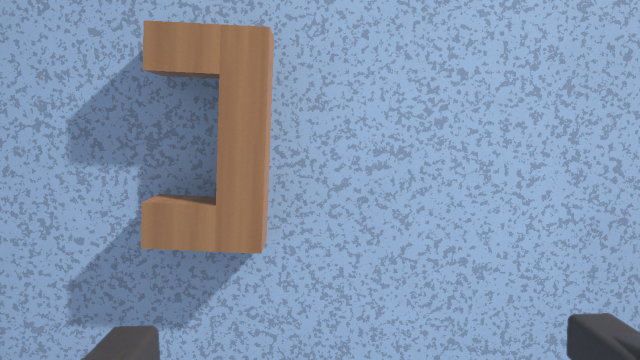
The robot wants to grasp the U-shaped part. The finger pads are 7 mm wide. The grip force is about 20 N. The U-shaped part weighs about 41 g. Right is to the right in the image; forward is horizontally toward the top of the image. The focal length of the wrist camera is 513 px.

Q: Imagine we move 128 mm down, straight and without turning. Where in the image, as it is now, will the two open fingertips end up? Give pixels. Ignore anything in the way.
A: [241, 227] and [430, 222]

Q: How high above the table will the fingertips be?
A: -5 mm

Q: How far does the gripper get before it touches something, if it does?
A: About 99 mm
